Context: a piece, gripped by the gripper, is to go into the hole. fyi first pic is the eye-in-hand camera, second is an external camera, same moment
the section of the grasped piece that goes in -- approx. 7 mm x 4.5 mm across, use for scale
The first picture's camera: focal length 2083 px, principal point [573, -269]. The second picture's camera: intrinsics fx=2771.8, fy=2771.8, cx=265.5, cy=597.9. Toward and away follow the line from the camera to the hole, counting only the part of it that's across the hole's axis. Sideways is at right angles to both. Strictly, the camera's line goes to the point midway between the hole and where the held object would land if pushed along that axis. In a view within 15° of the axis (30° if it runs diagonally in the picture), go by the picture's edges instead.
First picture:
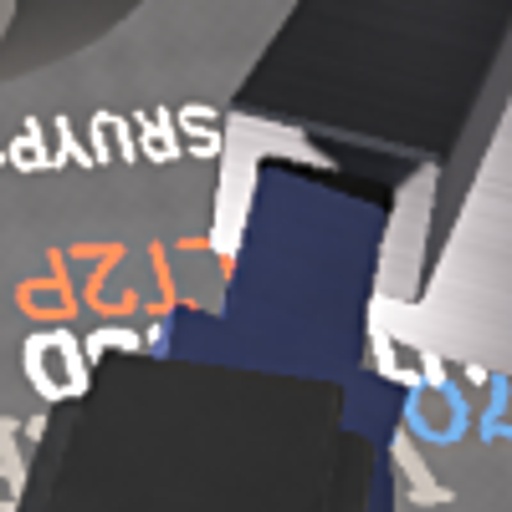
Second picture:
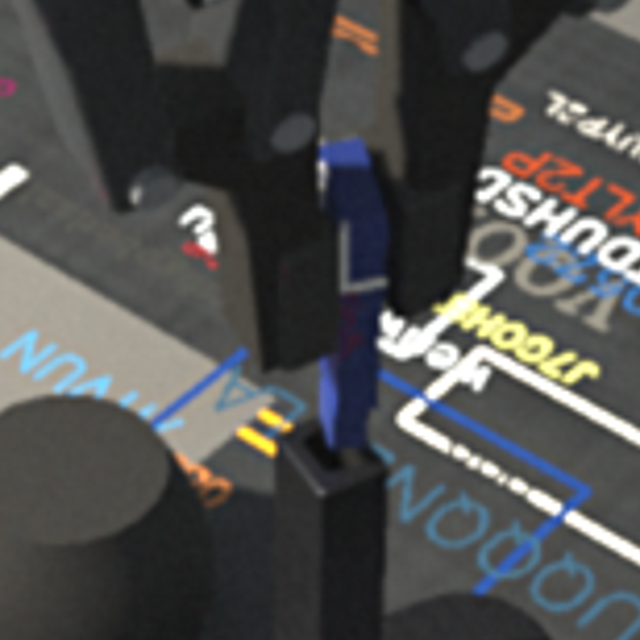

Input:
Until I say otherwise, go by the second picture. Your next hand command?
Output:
Swing the piece's rear end 11° farther from the camera, pivoting on its leading end. Roll it 15° counterclockwise, as seen from its rear end. Shift the piece 1.3 mm left and 0.6 mm closer to the camera. Then push it straight in.
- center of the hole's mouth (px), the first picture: [322, 208]
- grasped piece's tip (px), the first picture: [310, 216]
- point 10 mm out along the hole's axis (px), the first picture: [260, 321]
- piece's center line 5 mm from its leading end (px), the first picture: [296, 284]
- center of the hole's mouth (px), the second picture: [331, 449]
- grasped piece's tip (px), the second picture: [343, 428]
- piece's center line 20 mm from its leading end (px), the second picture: [346, 328]
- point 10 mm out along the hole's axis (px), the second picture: [333, 388]
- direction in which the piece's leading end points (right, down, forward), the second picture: [0.00, 0.51, 0.86]
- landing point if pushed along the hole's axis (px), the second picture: [342, 445]
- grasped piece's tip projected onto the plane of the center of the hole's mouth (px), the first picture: [327, 186]

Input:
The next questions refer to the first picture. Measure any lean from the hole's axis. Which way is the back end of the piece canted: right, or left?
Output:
It's canted right.

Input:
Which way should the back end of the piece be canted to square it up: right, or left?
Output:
It should be canted left.
